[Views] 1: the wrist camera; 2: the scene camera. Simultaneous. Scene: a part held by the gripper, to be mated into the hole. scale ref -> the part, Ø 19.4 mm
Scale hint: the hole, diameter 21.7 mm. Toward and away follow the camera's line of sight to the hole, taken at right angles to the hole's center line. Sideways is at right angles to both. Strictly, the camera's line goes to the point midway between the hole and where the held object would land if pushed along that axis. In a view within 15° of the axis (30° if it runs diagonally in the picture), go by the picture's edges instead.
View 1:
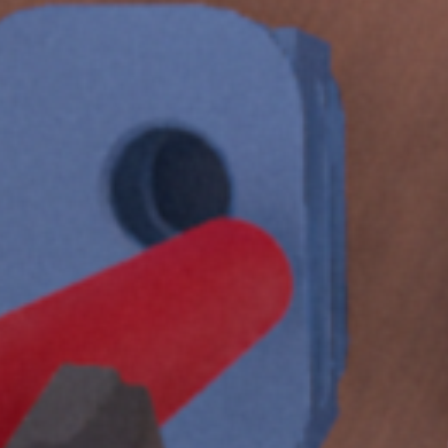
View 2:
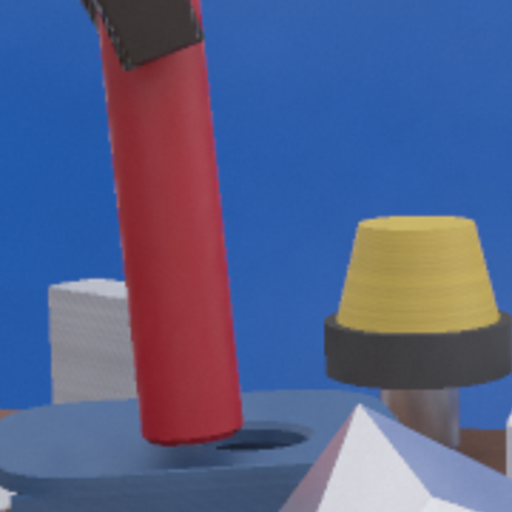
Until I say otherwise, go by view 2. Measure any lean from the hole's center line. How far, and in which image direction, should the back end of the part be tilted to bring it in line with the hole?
4° to the right

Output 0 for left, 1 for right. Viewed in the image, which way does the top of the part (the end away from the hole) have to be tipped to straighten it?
1

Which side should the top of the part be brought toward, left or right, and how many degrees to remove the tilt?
Right, 4°

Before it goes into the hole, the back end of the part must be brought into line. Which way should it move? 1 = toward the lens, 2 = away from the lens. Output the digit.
1

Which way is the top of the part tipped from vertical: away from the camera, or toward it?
away

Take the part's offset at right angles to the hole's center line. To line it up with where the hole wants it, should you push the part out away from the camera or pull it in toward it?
Push out

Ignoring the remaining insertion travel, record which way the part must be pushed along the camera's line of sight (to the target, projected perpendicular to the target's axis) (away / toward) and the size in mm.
Away, 13.8 mm

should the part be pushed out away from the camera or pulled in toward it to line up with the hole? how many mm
pushed out away from the camera, 13.8 mm

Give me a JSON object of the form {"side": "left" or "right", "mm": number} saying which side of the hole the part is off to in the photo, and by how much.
{"side": "left", "mm": 11.6}
